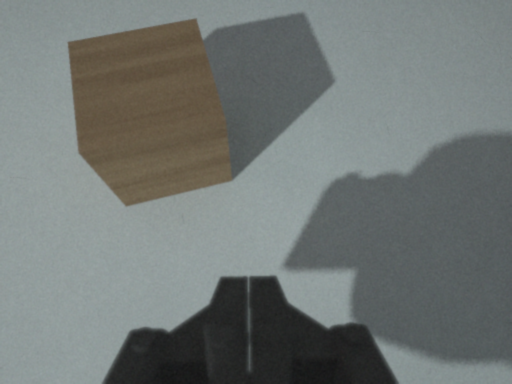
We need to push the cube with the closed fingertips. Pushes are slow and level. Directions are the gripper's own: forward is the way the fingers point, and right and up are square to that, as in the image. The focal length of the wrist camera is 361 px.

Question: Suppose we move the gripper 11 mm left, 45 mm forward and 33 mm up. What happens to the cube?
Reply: It slides, and turns counterclockwise by about 15° (seen from above).
